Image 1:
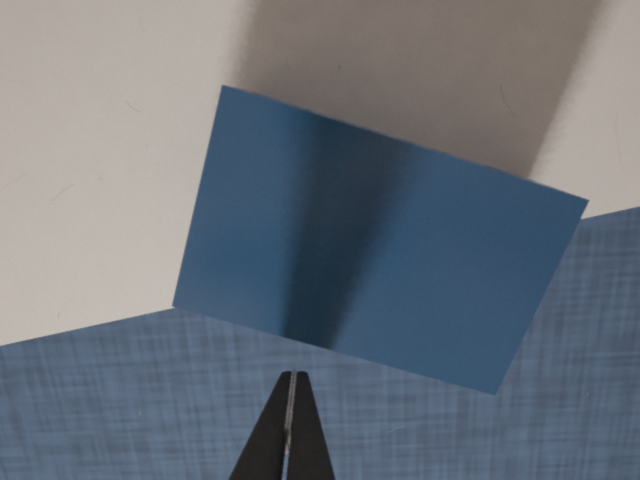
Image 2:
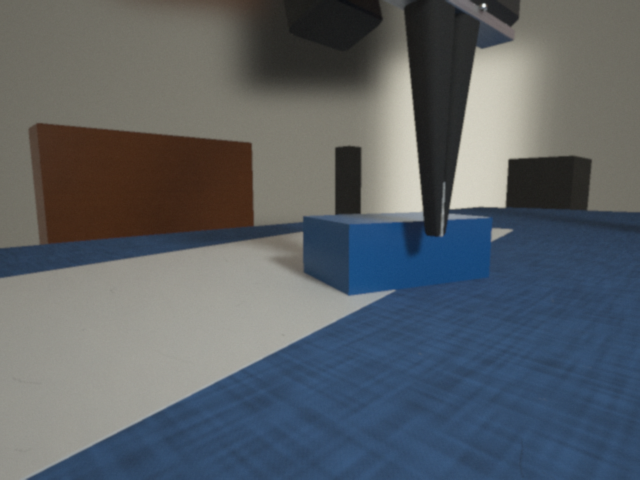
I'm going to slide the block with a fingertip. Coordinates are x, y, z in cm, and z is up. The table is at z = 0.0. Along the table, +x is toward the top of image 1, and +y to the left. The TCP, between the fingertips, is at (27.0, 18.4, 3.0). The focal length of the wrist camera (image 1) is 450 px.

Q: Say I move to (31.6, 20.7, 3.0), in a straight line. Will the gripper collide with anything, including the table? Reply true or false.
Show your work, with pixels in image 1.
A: Path of the gripper's tip: (295, 379) to (209, 233)
Height above the table: 3.0 cm to 3.0 cm
After 1.6 cm, a finger hits the block at (280, 335).
Answer: true

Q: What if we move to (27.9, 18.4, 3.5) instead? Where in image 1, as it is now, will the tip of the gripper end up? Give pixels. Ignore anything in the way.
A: (293, 360)

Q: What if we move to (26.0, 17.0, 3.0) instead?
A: (341, 407)

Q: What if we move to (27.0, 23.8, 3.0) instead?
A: (119, 378)

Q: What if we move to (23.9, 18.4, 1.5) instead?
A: (299, 431)

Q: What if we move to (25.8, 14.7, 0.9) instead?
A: (403, 375)
